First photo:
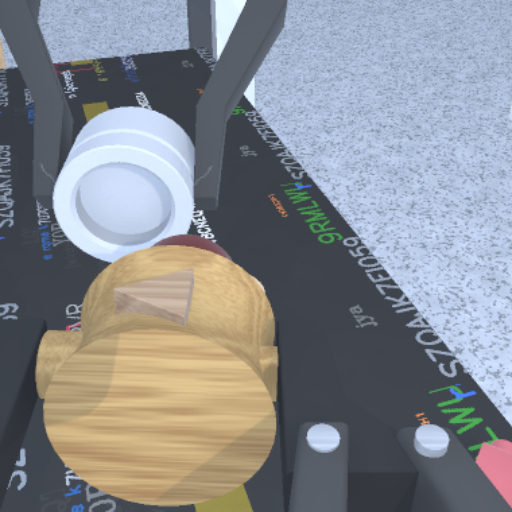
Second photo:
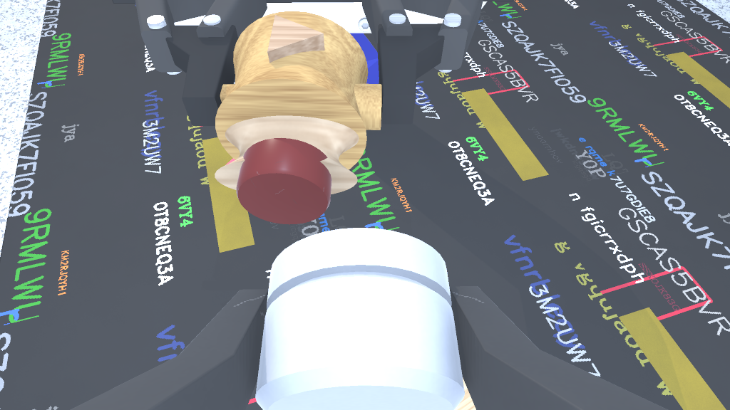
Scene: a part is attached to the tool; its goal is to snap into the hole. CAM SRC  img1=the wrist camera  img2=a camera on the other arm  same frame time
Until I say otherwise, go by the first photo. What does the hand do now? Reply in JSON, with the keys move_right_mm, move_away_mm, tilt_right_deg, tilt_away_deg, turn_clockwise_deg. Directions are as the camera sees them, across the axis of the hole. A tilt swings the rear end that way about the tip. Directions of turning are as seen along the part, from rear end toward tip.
{"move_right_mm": -16.7, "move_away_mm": 0.1, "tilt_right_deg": 3, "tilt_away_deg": 3, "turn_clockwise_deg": 0}
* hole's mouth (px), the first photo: (123, 208)
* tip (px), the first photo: (188, 274)
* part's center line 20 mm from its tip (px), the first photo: (177, 334)
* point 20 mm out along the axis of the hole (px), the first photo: (108, 258)
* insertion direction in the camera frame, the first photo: [-0.02, -0.50, 0.87]
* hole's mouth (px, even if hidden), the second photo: (359, 276)
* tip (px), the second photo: (283, 200)
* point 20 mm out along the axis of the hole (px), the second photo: (358, 193)
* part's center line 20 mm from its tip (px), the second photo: (292, 133)
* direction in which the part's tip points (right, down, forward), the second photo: [-0.02, 0.82, -0.57]
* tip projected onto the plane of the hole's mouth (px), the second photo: (273, 286)
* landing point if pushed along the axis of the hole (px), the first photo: (194, 221)
